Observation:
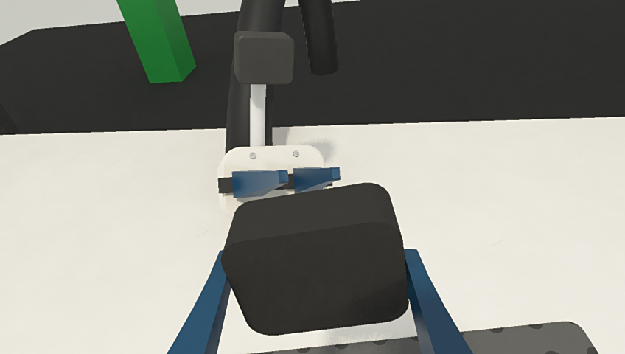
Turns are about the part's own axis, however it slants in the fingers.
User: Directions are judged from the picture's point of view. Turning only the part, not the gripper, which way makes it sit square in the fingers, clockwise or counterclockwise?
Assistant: Clockwise
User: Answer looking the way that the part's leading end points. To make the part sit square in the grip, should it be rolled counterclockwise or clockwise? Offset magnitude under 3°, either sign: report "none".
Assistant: Clockwise
